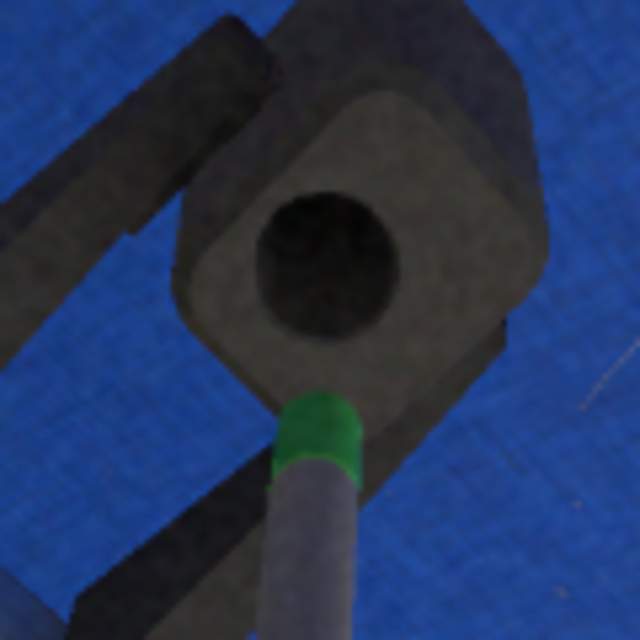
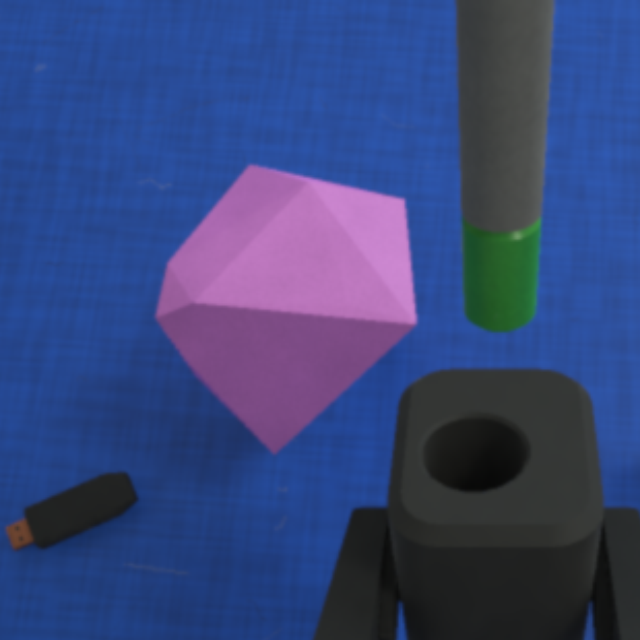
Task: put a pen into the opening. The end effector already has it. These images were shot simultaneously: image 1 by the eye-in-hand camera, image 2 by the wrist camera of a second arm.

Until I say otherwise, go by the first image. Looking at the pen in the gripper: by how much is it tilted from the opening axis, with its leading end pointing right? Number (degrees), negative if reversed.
1
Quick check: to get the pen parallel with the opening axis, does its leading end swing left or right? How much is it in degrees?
Left, 1°
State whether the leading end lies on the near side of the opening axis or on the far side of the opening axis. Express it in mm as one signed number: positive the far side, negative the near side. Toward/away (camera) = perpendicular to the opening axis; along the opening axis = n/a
5.2
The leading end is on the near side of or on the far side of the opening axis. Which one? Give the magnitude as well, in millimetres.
Far side, 5.2 mm
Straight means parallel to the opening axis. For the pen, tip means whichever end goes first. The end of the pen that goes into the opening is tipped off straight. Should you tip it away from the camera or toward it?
away
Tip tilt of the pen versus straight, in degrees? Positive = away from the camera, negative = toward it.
-2°
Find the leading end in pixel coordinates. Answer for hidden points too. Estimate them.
x=319, y=427
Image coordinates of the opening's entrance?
x=323, y=268
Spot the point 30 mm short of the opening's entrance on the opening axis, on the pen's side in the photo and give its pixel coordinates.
x=320, y=391
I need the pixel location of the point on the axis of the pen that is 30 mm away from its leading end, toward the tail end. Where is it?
x=307, y=589
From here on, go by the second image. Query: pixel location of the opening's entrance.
x=474, y=450
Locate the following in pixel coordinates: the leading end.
x=499, y=314
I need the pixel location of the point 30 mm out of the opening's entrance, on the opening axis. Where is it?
x=469, y=273
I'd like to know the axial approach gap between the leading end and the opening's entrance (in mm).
26.7 mm
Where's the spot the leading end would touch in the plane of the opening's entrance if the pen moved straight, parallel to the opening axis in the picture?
x=498, y=469
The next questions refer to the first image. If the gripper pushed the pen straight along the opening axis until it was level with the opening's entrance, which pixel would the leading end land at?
x=322, y=316
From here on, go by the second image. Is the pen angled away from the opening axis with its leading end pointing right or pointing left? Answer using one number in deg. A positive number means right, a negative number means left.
-1
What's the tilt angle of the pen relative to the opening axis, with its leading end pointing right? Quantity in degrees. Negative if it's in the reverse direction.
-1
